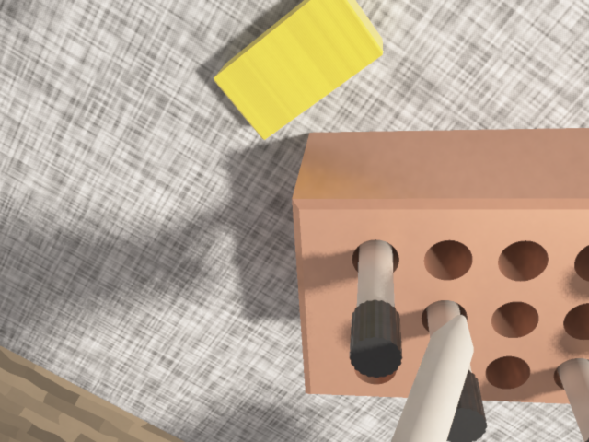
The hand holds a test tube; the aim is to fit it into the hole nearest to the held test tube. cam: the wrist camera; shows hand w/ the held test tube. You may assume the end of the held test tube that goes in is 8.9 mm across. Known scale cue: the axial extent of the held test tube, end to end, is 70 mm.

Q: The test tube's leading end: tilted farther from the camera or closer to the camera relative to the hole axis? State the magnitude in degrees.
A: 4.3 degrees closer
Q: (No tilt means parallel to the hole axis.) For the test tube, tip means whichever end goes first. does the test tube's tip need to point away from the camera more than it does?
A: yes
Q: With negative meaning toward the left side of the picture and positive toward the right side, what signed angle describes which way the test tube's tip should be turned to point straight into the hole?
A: -20.6°
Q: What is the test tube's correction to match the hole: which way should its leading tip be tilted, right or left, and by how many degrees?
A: Left, 20.6 degrees
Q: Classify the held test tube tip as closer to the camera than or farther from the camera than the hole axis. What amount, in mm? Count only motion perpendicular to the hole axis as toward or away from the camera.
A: 4.7 mm closer
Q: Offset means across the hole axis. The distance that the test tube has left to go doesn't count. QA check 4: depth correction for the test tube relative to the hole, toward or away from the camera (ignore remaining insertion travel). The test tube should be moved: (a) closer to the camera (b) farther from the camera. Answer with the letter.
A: b
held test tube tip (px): (460, 318)
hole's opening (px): (448, 260)
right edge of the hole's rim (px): (472, 256)
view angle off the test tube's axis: 46.0 degrees
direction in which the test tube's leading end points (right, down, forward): [0.42, -0.57, 0.70]
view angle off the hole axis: 32.6 degrees
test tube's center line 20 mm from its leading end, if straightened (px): (473, 384)
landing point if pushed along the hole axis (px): (446, 245)
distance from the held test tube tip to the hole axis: 4.7 mm
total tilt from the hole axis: 21.0 degrees
